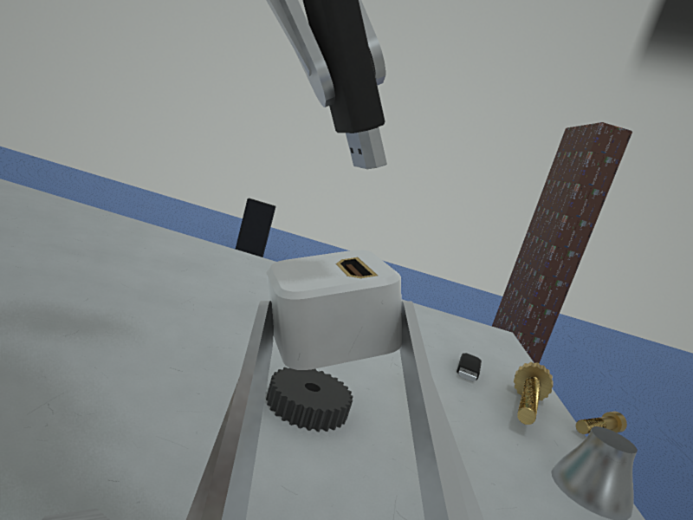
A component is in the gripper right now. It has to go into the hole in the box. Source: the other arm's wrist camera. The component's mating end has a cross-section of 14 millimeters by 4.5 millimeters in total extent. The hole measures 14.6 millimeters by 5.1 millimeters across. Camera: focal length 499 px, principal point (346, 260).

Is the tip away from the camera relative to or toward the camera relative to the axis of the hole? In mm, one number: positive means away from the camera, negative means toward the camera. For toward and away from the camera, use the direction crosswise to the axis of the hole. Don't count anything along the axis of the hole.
-0.8
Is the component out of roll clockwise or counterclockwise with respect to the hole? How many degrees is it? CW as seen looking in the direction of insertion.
1° counterclockwise
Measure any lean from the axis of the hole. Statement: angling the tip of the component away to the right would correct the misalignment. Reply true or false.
false
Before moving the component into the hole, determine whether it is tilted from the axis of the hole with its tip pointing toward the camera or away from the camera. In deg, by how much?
1° away
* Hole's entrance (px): (354, 267)
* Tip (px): (368, 165)
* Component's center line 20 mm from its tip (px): (348, 81)
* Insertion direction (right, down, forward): [0.06, 0.95, 0.31]
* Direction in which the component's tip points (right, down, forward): [0.24, 0.92, 0.32]
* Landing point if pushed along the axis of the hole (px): (372, 268)
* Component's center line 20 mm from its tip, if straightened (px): (364, 79)
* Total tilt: 11°
